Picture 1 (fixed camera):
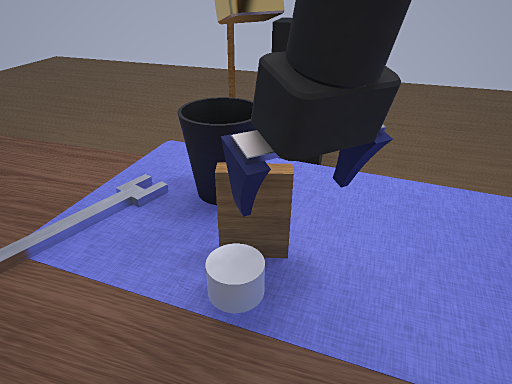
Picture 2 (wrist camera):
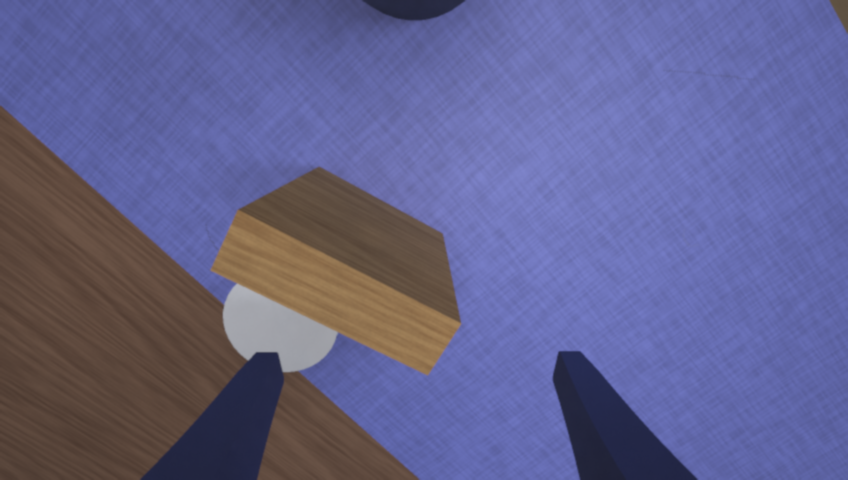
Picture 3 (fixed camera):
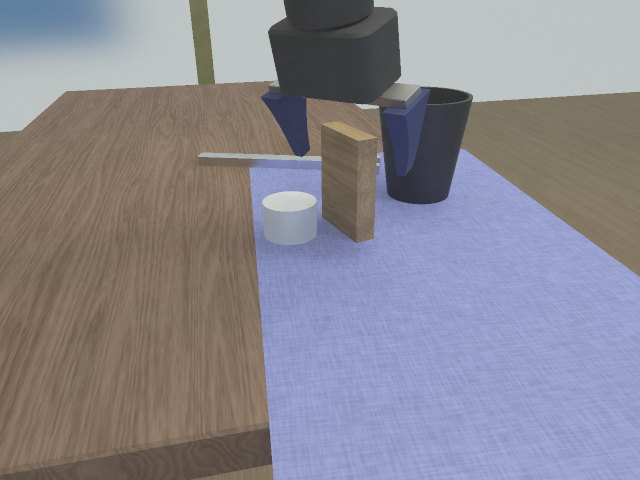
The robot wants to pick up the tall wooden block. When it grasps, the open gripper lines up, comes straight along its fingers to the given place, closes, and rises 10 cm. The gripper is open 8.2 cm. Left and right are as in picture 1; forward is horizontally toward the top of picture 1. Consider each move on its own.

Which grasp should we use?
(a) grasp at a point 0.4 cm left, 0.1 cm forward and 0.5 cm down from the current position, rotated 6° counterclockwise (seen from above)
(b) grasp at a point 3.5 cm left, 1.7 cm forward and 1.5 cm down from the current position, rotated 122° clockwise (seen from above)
(b)

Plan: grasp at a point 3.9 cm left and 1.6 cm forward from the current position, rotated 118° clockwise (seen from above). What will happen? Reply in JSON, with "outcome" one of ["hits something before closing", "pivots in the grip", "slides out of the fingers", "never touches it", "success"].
{"outcome": "success"}

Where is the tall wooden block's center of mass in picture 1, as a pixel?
(254, 212)

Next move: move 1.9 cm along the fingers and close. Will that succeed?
No.

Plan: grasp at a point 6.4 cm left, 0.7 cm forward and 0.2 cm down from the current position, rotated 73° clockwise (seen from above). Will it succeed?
No

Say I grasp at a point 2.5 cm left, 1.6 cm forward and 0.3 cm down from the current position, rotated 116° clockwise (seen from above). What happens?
It's held firmly, and lifts cleanly.

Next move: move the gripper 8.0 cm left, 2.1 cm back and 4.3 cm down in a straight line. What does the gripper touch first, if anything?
The tall wooden block

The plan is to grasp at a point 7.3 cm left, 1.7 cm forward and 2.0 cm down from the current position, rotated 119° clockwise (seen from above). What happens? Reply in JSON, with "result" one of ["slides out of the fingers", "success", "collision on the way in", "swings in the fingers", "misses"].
{"result": "misses"}

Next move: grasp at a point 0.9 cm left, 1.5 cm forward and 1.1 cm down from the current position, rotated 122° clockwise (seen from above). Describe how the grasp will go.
It's held firmly, and lifts cleanly.

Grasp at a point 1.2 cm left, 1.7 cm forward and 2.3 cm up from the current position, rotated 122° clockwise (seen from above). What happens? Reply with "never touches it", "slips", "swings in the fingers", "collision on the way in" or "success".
never touches it
